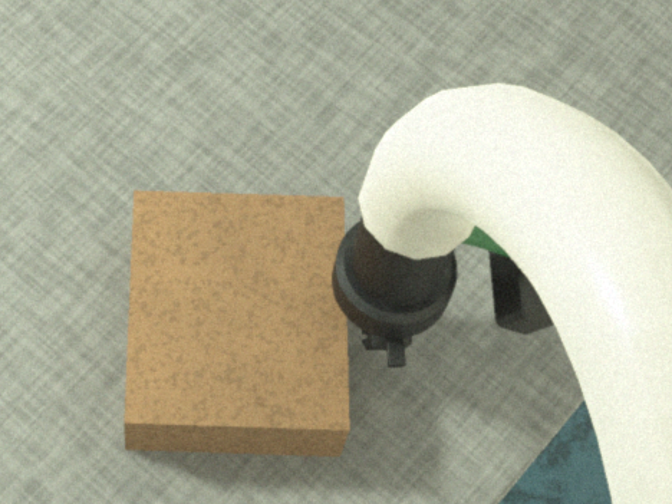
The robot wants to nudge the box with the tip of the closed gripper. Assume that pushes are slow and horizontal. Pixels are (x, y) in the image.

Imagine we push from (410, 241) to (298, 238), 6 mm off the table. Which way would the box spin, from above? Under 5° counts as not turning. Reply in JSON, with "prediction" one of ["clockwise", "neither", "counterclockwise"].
{"prediction": "counterclockwise"}
